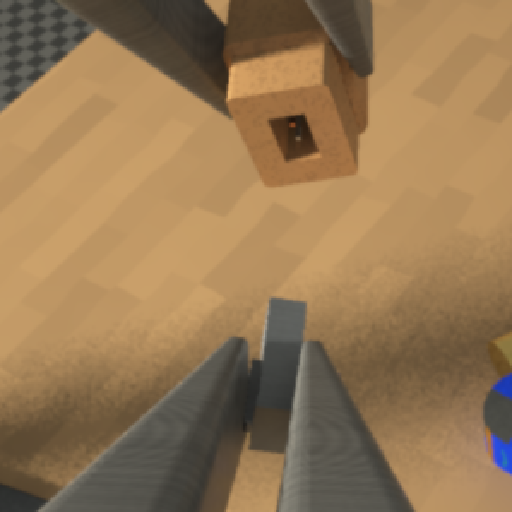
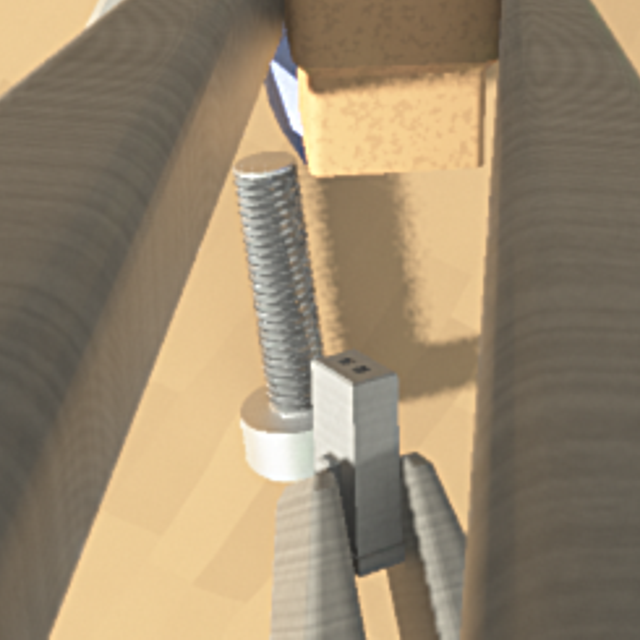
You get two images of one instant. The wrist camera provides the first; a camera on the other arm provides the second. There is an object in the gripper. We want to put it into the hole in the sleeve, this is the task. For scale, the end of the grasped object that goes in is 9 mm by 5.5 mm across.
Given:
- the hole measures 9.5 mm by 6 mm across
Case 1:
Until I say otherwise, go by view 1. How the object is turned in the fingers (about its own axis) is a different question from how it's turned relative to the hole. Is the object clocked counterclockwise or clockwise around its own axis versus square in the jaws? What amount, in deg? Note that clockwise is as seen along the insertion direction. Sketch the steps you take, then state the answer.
Across its tip, its midline runs from (266, 315) to (302, 320)
Square in the fingers, that would run from (266, 317) to (302, 318)
So it's rolled about 8° clockwise
Answer: Clockwise, 8 degrees
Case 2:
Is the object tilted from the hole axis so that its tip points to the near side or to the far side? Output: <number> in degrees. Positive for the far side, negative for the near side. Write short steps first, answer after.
Tip at (284, 318)
20 mm back along its center line: (274, 423)
If it were straight, that would be at (277, 431)
The difference has a component of 7.7 px to the near side
At about 3.53 px/mm, that's 7.7 / 3.53 = 2.2 mm
Its rear end leans asin(2.2 / 20) = 6° that way, so its tip points to the far side
Answer: 6
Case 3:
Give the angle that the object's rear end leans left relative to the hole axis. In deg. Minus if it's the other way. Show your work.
Tip at (284, 318)
20 mm back along its center line: (274, 423)
If it were straight, that would be at (277, 431)
The difference has a component of 3.3 px left
At about 7.15 px/mm, that's 3.3 / 7.15 = 0.5 mm
Its rear end leans asin(0.5 / 20) = 1° that way, so its tip points right
Answer: 1
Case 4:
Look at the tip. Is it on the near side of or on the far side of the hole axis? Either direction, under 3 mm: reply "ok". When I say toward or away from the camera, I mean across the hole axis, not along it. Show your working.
View 1: tip at (284, 318), hole at (294, 138)
View 2: tip at (353, 365), hole at (387, 136)
Let g be the gap along the axis, d the offset away from view 1's camera, and s the offset to the right in view 1
s ≈ 0.3 mm
In view 1 it looks 26.5 mm out along the axis: 0.7 g + 0.71 d = 26.5
In view 2 it looks 24.6 mm out along the axis: 0.94 g - 0.3 d - 0.15 s = 24.6
Solving: g = 29.0 mm, d = 8.7 mm
Answer: Far side
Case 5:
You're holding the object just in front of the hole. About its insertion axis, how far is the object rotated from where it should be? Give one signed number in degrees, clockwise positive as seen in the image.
+24°
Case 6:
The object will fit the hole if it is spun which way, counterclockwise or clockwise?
counterclockwise
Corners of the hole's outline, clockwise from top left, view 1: (267, 119), (304, 113), (321, 157), (285, 162)
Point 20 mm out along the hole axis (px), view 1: (288, 235)
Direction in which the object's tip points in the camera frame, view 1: [-0.02, -0.79, 0.61]
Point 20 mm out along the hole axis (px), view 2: (387, 321)
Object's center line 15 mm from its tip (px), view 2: (358, 495)
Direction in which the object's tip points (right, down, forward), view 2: [0.00, -0.99, -0.16]
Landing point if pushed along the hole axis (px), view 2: (352, 110)
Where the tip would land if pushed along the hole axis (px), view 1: (294, 177)
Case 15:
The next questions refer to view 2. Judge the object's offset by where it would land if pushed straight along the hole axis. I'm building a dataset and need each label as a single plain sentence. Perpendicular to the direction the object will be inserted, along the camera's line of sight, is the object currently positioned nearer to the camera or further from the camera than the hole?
It is positioned further from the camera.
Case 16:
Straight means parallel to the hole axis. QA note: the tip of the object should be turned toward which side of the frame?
Right
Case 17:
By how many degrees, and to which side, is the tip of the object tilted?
2° to the left
